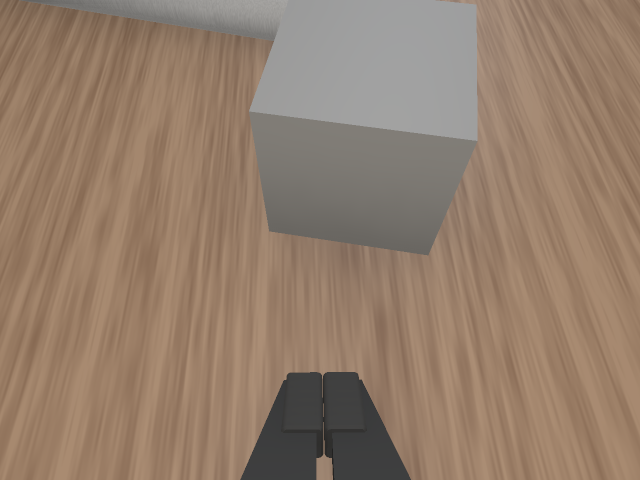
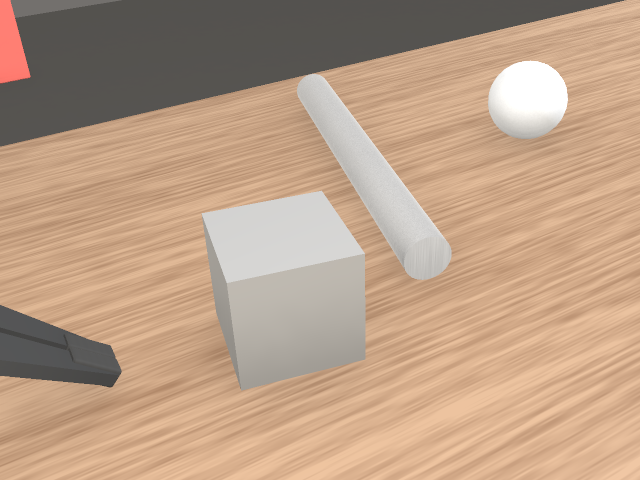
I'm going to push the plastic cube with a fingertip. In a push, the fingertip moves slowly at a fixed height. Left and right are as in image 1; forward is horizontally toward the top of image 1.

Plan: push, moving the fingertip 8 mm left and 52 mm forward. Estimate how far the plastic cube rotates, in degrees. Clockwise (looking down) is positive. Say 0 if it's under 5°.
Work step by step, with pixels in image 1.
The push goes from (322, 385) to (293, 201).
In image 1, it goes mostly up.
The center of mass is at (364, 127). Projected to the push's height, it's at (358, 171).
The push's line passes left of the center of mass.
Pushing up, left of the center of mass, turns it clockwise.
Answer: 15

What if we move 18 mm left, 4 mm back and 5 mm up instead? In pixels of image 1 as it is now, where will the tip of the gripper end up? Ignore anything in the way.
(240, 400)
